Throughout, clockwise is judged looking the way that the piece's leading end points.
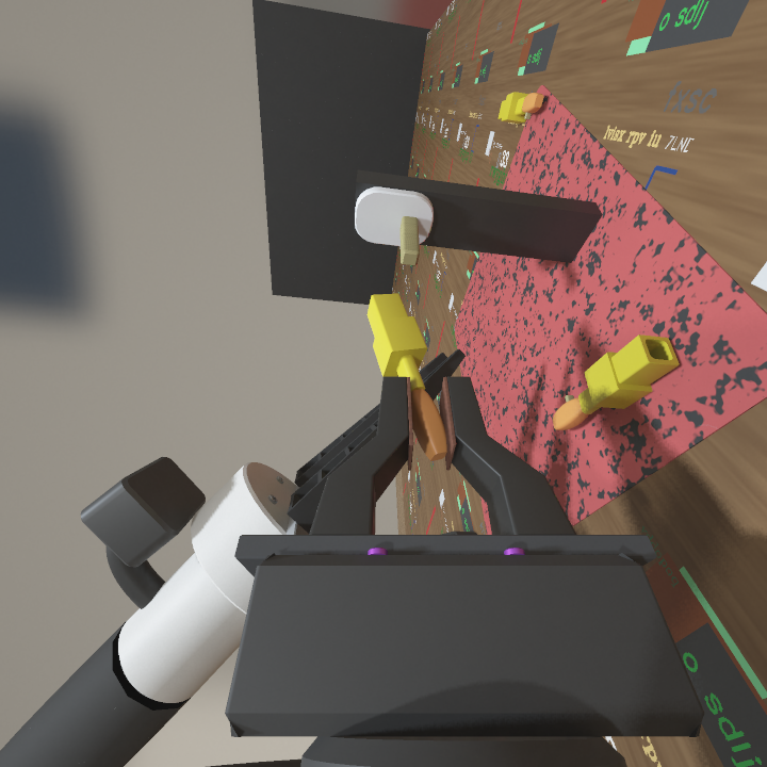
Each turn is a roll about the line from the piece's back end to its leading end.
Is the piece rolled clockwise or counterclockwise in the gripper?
clockwise

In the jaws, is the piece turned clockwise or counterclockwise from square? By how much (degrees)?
clockwise, 12 degrees
